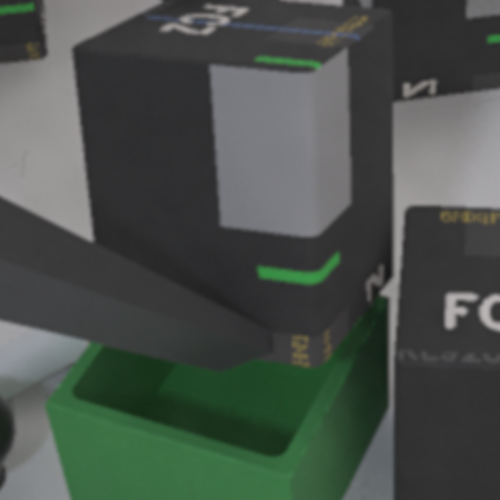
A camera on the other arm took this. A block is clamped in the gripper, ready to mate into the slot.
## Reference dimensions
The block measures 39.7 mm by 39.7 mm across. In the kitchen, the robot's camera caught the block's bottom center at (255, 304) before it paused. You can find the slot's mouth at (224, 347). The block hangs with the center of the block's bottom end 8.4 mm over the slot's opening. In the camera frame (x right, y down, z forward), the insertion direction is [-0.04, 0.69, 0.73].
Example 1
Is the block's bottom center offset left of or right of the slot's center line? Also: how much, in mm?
Right, 6.4 mm
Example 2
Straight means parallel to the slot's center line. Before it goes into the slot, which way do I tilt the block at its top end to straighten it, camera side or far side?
Camera side
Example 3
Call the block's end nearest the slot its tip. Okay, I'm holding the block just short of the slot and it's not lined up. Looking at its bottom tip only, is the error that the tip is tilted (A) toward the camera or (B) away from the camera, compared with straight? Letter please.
A
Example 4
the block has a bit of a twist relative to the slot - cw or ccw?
ccw
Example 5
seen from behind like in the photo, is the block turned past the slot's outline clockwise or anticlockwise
anticlockwise
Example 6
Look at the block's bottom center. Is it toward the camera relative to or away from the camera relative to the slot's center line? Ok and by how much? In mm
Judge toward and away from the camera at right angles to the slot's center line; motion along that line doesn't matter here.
Away, 1.6 mm
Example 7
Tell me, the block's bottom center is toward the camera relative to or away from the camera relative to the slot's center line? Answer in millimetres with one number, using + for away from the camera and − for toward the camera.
+1.6
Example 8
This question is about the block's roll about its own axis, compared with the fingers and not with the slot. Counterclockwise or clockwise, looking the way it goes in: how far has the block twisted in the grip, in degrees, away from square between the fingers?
clockwise, 19 degrees
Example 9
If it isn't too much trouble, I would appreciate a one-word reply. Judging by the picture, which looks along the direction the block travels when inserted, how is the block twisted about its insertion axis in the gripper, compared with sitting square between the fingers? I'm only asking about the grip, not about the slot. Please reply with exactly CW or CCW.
CW
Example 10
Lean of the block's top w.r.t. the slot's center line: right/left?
Right
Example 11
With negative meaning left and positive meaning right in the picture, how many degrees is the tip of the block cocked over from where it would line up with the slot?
-2°
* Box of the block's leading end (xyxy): [103, 249, 394, 368]
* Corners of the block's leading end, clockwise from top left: (103, 336), (202, 249), (394, 275), (318, 368)
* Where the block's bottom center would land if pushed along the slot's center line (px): (259, 336)
